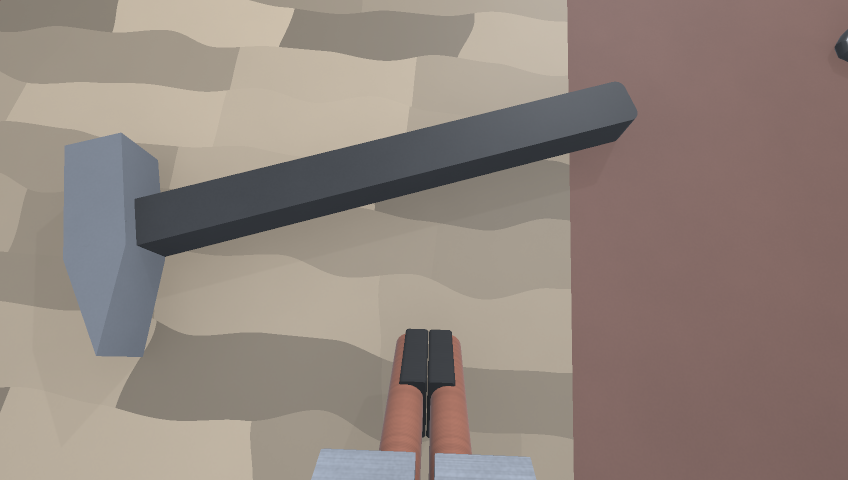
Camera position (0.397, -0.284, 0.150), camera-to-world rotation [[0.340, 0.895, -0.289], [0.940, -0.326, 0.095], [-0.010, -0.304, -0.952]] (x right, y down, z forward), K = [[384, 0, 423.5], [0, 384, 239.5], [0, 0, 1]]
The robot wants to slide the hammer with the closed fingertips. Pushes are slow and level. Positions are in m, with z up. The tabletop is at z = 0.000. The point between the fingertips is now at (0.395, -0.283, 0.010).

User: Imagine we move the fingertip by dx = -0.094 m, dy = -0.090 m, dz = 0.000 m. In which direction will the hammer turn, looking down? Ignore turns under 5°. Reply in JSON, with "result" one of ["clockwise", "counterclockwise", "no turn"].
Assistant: {"result": "counterclockwise"}
